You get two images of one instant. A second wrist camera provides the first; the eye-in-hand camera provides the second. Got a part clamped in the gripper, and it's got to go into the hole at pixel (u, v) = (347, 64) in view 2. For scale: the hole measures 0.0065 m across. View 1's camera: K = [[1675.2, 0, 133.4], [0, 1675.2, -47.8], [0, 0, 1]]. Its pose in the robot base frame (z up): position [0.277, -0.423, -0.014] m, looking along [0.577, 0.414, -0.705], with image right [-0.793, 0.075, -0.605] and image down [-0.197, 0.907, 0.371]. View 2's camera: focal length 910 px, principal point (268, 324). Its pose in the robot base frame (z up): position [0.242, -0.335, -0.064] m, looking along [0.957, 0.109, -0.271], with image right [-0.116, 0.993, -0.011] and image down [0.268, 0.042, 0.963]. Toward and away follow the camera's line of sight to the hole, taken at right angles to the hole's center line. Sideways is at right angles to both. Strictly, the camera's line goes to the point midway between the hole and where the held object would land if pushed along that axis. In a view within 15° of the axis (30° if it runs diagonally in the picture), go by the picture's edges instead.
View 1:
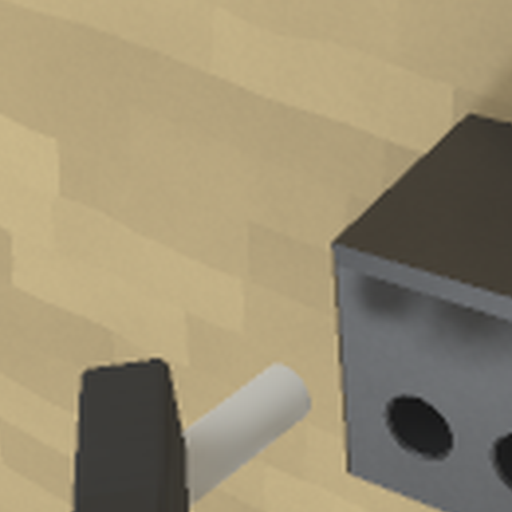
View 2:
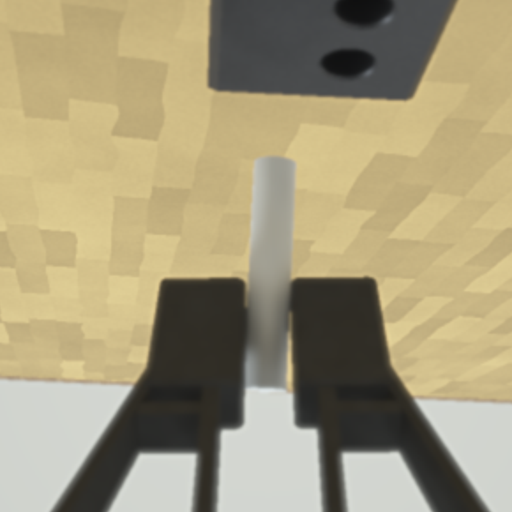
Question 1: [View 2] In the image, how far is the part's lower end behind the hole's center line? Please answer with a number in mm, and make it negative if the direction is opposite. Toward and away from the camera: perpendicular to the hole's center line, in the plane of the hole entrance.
6.5

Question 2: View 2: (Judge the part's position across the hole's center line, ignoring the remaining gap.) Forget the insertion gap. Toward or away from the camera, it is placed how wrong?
Too far away from the camera

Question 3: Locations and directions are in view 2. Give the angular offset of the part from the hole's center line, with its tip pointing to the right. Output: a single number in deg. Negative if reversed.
2

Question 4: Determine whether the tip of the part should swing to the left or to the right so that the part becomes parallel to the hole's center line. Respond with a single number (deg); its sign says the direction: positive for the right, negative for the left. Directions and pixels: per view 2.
-2

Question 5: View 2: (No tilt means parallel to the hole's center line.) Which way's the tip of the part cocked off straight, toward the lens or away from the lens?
Toward

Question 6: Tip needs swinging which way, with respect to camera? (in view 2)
Away from the camera.
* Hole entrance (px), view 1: (418, 428)
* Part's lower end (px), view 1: (287, 391)
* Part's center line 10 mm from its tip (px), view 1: (213, 448)
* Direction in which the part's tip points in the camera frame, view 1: [0.70, -0.32, 0.64]
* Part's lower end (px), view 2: (275, 163)
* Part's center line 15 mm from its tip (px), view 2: (269, 280)
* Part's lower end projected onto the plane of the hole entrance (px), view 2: (275, 93)
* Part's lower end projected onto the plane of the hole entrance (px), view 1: (344, 333)

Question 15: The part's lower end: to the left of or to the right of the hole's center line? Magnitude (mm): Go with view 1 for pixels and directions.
10.8 mm left
